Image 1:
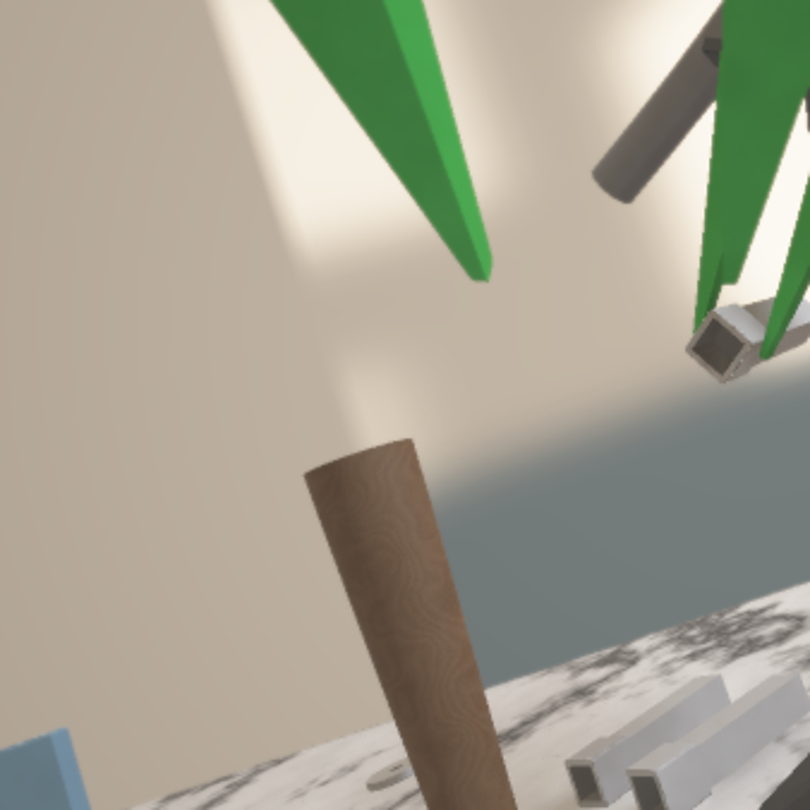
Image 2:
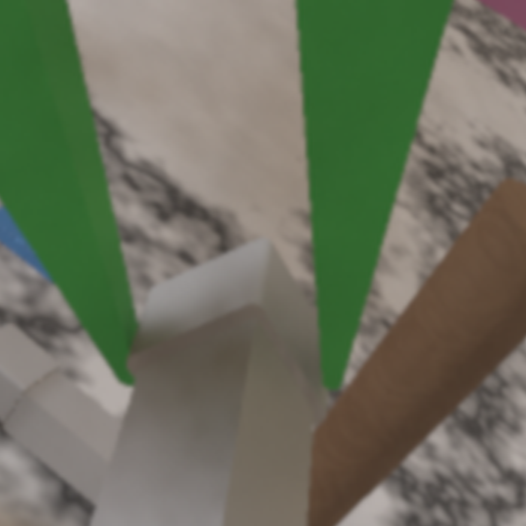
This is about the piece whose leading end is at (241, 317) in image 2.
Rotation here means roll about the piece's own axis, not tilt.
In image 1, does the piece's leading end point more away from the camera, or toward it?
toward
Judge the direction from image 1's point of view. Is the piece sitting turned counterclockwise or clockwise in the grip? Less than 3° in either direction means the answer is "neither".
clockwise
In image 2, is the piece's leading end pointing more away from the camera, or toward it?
away
